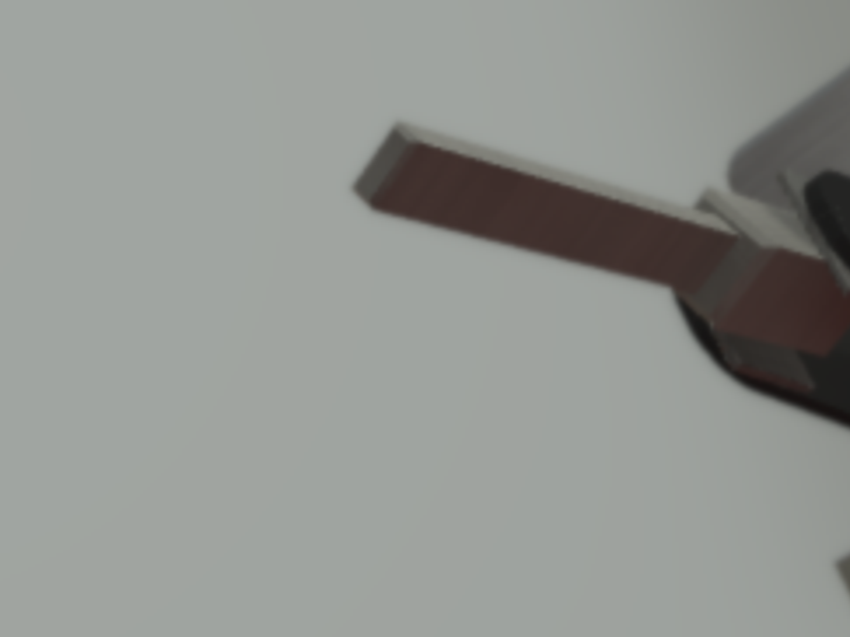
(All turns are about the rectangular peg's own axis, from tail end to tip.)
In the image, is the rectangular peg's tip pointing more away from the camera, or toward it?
Toward

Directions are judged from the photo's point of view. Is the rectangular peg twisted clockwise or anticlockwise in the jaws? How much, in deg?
Anticlockwise, 18°
